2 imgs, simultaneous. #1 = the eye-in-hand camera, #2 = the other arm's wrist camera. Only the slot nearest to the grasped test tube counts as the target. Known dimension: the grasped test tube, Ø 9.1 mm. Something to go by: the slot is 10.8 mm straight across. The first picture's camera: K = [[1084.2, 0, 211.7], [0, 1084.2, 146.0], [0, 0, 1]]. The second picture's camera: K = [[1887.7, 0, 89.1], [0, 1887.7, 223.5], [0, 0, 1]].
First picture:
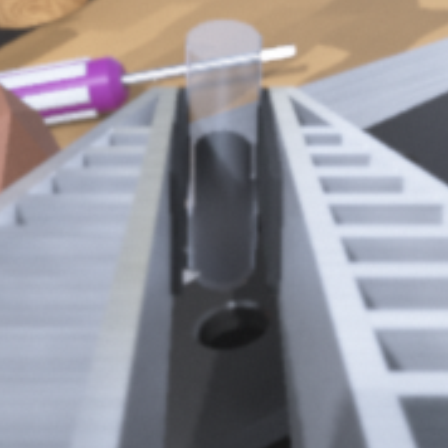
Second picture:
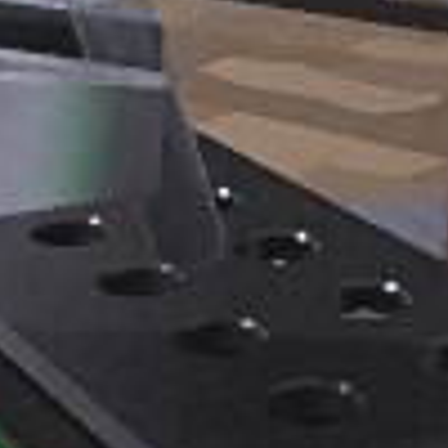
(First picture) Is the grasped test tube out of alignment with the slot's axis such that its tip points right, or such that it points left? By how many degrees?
Left, 10 degrees
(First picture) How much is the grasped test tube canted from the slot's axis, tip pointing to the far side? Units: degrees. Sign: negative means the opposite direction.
+15
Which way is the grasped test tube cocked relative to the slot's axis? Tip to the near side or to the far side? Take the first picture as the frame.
Far side
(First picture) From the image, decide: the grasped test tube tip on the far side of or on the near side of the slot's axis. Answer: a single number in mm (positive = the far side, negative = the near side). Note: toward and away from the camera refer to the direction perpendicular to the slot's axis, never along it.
-3
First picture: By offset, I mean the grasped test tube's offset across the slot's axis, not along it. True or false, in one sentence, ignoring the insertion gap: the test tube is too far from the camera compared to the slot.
False, it is not too far from the camera.
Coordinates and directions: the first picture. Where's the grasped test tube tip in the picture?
[222, 269]
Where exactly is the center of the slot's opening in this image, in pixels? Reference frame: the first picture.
[232, 324]
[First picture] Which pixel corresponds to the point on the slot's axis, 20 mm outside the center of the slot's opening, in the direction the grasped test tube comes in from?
[202, 211]
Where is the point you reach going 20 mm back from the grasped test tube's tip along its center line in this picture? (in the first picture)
[223, 162]
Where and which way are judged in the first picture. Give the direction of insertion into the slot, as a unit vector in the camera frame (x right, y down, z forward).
[0.22, 0.88, 0.43]
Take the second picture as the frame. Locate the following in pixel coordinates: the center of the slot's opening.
[218, 336]
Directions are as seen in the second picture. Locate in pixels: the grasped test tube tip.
[192, 254]
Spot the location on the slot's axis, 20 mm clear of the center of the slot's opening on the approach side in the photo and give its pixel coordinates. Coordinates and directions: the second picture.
[213, 187]
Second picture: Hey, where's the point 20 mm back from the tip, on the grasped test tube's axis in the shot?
[147, 120]
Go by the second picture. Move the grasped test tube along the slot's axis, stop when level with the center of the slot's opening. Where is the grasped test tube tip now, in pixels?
[195, 340]
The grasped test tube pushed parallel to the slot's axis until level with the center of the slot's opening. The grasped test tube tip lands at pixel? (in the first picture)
[239, 335]
